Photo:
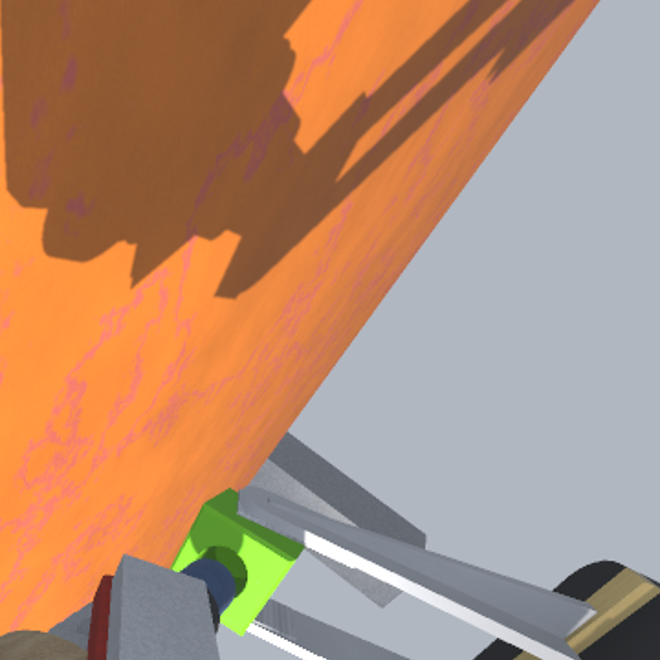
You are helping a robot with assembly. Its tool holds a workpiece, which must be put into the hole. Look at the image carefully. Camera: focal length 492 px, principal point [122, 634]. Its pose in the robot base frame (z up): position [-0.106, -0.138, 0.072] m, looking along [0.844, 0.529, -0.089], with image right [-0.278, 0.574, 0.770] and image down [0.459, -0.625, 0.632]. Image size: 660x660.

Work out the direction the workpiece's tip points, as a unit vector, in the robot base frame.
[0.33, 0.94, 0.05]
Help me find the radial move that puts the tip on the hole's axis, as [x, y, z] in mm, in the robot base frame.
[0.0, 0.0, -0.2]
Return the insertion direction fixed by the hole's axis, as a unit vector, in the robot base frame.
[0.33, 0.94, 0.04]
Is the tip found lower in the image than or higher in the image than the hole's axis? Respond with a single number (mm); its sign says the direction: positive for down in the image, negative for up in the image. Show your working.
Tip at [208, 585], hole at [219, 574]
Gap along the axis ≈ 9.7 mm
Pushed straight in, it lands at [219, 574]
Its miss has a component of 0.5 px down in the image
Scale that way ≈ 3.09 px/mm
Offset = 0.5 / 3.09 = 0.2 mm
So: 0.2
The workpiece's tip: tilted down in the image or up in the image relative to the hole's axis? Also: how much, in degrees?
down, 1°
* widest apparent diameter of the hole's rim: 57 px
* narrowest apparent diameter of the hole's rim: 52 px
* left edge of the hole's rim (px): [192, 569]
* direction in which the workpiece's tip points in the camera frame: [0.49, -0.41, 0.77]
